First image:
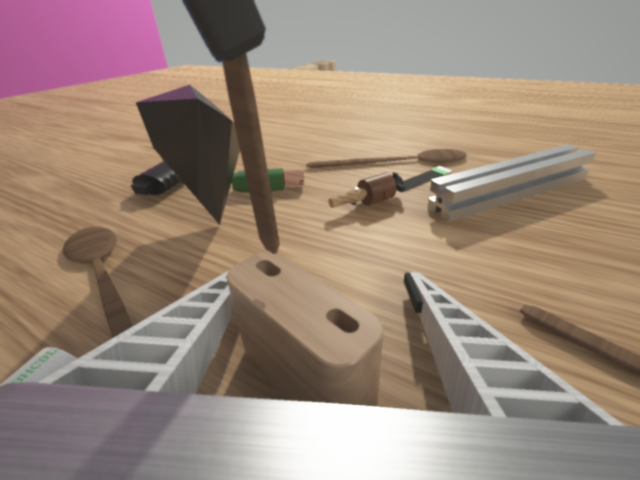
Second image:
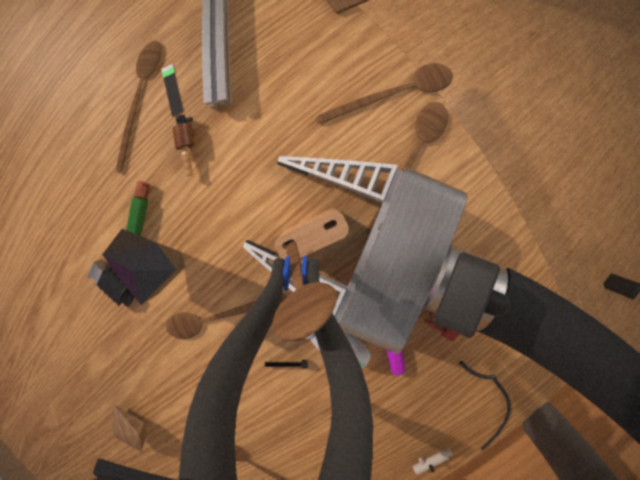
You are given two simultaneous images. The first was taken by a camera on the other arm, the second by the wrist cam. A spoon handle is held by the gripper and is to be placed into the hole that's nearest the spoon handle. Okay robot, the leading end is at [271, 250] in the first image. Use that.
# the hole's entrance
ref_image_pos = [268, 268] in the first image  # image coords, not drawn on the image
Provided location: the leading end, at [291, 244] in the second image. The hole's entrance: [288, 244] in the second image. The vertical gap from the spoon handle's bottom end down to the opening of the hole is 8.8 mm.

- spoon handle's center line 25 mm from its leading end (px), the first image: [258, 183]
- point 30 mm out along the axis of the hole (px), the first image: [255, 186]
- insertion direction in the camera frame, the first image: [0.04, 0.83, 0.56]
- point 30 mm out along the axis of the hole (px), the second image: [284, 251]
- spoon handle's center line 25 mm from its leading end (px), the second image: [292, 252]
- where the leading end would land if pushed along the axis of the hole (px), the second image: [292, 242]
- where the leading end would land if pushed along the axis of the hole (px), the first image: [274, 271]
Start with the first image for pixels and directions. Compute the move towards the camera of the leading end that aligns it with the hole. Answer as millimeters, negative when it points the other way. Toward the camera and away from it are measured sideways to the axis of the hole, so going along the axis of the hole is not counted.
-2
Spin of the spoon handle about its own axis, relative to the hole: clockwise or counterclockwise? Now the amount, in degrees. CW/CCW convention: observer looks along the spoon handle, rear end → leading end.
5.0° counterclockwise
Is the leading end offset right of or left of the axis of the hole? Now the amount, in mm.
2 mm right
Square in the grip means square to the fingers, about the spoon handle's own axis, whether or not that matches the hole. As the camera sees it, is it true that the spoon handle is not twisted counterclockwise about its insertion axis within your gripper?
No
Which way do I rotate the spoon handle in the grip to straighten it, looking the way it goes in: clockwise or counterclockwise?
clockwise
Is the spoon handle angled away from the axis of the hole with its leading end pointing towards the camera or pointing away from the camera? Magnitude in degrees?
7.6° away
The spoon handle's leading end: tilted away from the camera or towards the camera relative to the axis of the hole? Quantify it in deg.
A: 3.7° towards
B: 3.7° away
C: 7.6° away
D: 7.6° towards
C
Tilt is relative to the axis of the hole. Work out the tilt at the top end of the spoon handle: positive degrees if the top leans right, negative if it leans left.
-1.8°
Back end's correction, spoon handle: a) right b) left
a
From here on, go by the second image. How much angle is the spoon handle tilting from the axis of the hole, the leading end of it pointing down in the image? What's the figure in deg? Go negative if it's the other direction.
-2.7
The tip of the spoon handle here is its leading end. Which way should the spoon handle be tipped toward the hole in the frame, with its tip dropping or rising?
dropping
